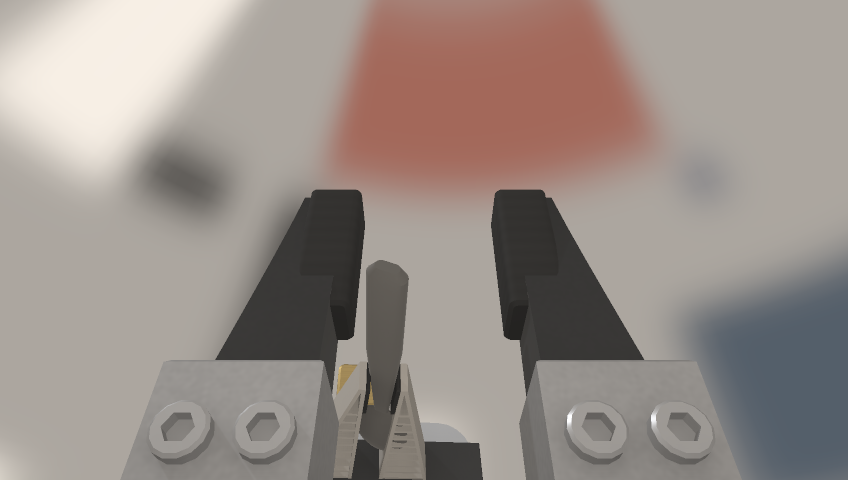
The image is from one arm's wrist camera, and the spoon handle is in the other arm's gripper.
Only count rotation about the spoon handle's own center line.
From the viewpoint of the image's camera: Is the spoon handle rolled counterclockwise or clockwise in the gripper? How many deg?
clockwise, 22°
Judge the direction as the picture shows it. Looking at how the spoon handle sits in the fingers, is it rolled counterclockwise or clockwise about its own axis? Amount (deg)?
clockwise, 22°
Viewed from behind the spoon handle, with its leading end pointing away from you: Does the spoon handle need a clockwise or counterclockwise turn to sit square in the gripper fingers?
clockwise
